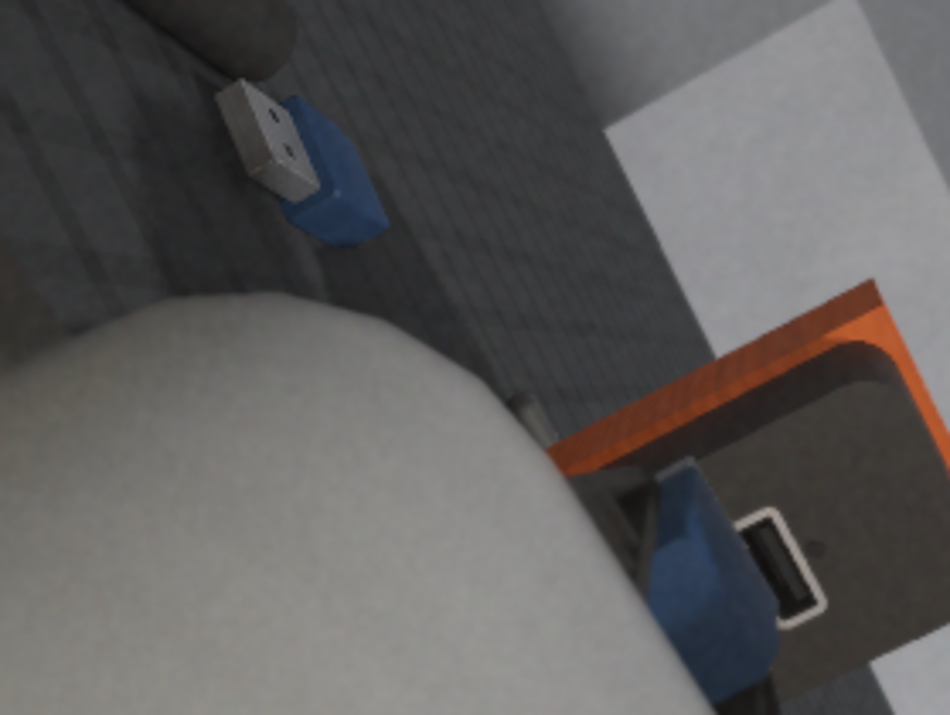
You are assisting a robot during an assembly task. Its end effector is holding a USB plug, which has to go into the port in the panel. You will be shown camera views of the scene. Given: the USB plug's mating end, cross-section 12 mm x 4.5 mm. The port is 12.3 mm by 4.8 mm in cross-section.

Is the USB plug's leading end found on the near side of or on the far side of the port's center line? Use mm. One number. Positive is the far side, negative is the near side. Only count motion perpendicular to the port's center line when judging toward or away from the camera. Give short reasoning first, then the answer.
Tip at [702, 515], port at [776, 569]
Gap along the axis ≈ 21.0 mm
Pushed straight in, it lands at [709, 457]
Its miss has a component of 110.2 px to the near side
Scale that way ≈ 8.46 px/mm
Offset = 110.2 / 8.46 = 13.0 mm
Answer: -13.0
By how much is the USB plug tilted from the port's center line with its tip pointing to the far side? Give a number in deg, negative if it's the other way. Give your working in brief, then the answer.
If it were straight, the USB plug would be seen about 18° from end-on
It's seen about 18° from end-on
Its tail end leans 18 - 18 = 0°
Answer: 0
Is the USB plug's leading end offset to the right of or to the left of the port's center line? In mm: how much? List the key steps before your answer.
Tip at [702, 515], port at [776, 569]
Gap along the axis ≈ 21.0 mm
Pushed straight in, it lands at [709, 457]
Its miss has a component of 70.7 px left
Scale that way ≈ 8.87 px/mm
Offset = 70.7 / 8.87 = 8.0 mm
Answer: Left, 8.0 mm
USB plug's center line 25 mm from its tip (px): [693, 607]
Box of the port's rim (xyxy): [732, 514, 819, 622]
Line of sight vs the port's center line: 20 degrees
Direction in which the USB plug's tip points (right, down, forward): [0.02, -0.38, 0.93]
